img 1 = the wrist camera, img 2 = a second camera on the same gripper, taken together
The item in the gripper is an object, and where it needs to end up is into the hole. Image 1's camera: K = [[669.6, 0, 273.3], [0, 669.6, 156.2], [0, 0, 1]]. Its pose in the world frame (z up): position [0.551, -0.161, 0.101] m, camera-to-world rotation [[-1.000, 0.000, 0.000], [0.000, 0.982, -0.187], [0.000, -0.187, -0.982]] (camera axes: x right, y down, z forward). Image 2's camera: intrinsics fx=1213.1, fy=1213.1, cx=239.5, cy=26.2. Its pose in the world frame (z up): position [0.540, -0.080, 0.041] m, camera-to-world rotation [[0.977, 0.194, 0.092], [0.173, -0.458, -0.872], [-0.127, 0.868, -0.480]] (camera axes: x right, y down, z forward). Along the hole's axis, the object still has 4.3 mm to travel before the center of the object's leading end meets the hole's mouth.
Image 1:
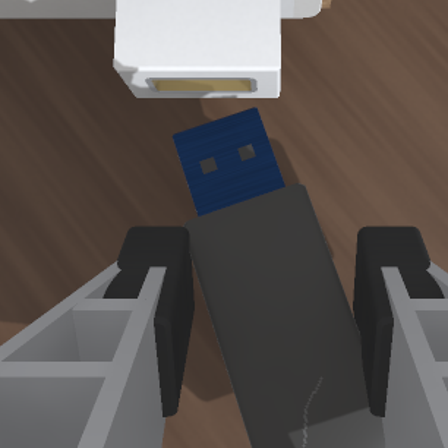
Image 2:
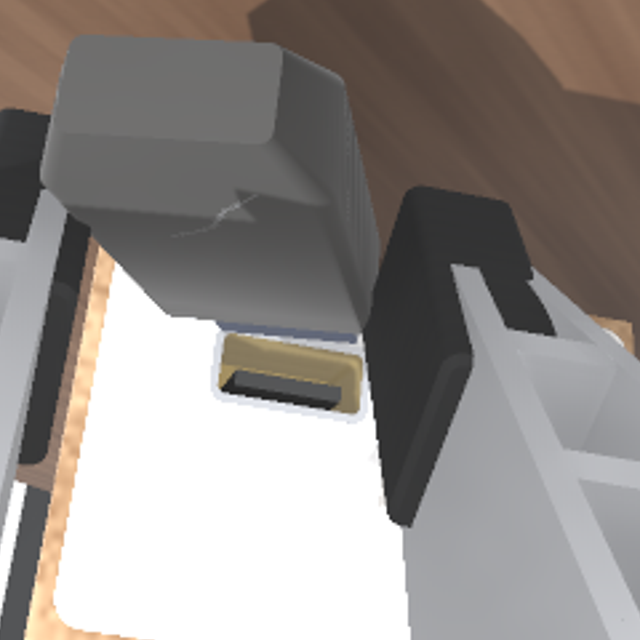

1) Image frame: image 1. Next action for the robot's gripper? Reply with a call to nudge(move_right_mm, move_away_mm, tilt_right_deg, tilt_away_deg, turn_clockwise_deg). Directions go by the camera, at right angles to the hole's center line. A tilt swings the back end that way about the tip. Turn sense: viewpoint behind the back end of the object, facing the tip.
nudge(-1.9, -4.0, -19, 6, 0)
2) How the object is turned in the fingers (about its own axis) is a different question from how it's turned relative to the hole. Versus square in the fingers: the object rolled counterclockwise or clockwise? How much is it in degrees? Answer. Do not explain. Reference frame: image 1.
Counterclockwise, 1°
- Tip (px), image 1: (215, 124)
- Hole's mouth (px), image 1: (202, 85)
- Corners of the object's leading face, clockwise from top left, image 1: (171, 134), (256, 105), (257, 115), (176, 143)
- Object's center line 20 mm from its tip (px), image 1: (263, 264)
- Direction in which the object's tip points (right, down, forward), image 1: [-0.33, -0.91, 0.23]
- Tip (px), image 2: (290, 312)
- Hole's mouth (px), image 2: (291, 373)
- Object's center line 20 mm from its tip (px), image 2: (254, 246)
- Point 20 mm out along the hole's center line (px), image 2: (348, 317)
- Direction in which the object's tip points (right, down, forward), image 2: [0.17, 0.44, 0.88]
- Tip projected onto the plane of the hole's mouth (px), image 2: (280, 324)
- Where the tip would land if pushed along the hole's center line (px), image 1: (216, 94)
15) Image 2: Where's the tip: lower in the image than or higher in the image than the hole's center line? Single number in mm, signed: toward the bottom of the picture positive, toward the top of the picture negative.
-4.3
